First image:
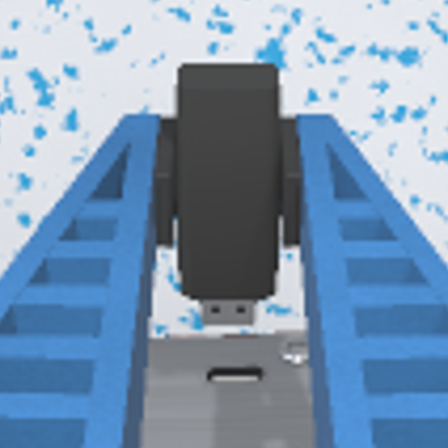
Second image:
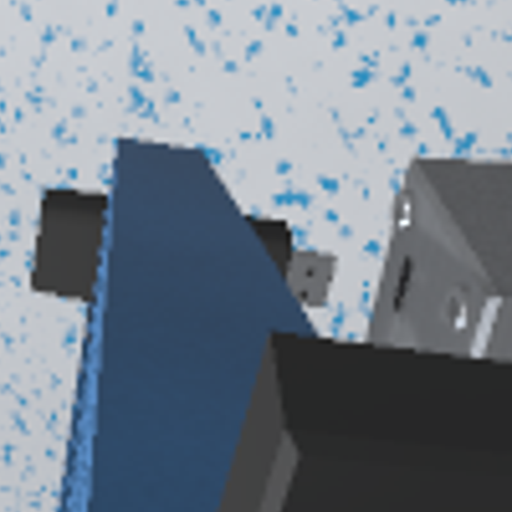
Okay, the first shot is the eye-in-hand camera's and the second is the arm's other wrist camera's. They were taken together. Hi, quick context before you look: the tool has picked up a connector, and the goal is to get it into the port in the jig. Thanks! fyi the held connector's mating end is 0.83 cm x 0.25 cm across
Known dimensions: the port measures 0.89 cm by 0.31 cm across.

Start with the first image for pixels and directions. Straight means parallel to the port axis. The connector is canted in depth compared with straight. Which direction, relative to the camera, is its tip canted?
Toward the camera

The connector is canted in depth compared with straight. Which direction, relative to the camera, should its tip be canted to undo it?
Away from the camera

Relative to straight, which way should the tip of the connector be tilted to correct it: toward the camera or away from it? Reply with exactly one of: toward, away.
away

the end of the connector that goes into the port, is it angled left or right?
left

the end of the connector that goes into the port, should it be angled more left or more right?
right

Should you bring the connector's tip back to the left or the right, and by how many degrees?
The right, 5°
